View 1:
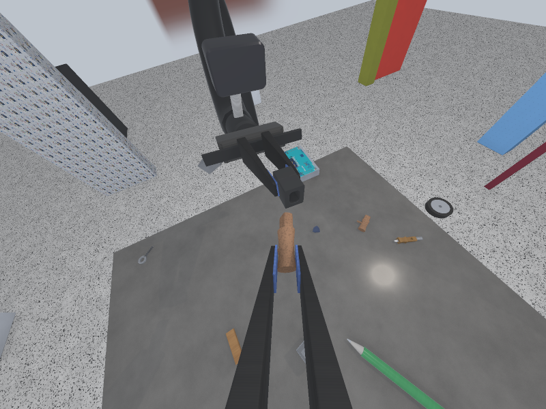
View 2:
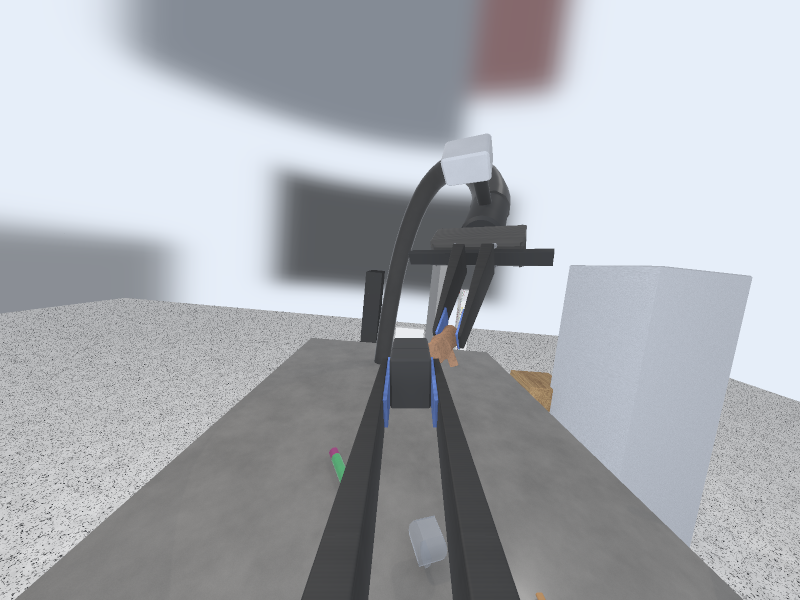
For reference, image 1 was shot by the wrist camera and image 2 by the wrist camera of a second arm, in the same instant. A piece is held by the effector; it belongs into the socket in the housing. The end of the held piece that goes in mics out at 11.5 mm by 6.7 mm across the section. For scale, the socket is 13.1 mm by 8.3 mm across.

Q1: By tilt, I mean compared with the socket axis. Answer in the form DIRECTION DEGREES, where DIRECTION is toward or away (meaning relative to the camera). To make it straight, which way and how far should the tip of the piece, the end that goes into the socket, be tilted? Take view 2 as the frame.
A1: away 6
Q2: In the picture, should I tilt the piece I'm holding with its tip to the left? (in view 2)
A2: No
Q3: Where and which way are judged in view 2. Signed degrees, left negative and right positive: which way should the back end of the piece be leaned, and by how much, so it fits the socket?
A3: -23°
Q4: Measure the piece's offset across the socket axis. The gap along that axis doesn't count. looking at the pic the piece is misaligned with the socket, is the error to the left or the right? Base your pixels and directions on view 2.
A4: to the right
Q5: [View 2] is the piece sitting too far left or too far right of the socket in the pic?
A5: too far right
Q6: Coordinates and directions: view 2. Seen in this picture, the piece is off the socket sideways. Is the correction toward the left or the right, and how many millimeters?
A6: Toward the left, 12.0 mm
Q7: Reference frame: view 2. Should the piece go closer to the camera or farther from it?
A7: Closer
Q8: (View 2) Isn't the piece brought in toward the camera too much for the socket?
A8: No
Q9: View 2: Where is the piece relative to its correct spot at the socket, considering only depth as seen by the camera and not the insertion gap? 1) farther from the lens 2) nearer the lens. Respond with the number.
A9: 1
